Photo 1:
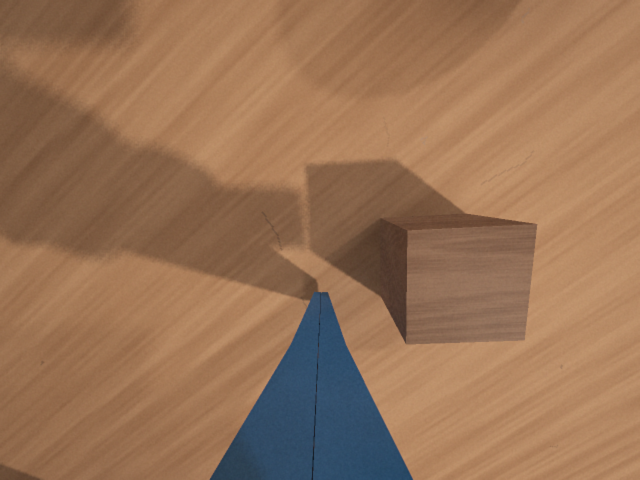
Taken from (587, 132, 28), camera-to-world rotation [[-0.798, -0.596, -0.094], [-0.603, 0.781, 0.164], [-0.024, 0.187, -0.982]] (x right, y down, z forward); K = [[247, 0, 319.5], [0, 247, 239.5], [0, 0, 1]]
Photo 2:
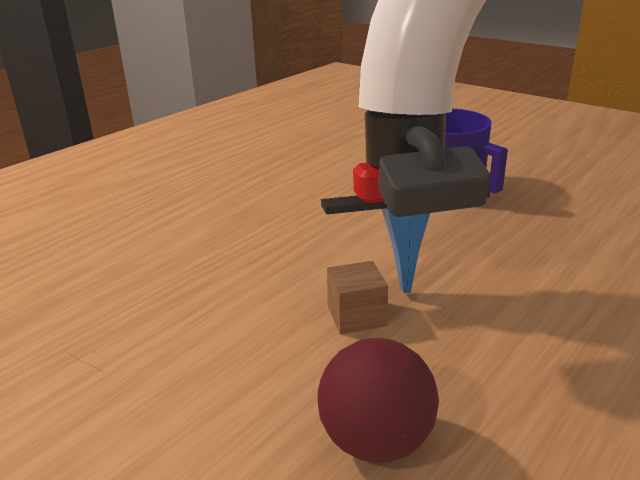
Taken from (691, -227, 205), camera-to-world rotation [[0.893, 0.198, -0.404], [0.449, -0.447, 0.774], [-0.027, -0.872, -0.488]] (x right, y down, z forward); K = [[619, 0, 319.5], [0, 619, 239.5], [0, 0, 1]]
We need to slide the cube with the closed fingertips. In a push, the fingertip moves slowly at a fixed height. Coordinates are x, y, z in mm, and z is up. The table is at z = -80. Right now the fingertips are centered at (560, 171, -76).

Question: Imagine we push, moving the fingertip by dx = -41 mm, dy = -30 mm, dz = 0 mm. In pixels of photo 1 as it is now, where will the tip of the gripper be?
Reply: (436, 303)

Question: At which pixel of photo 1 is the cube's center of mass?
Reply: (440, 269)

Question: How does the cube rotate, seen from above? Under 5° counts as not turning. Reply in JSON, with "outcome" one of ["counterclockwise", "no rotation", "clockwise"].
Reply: {"outcome": "counterclockwise"}
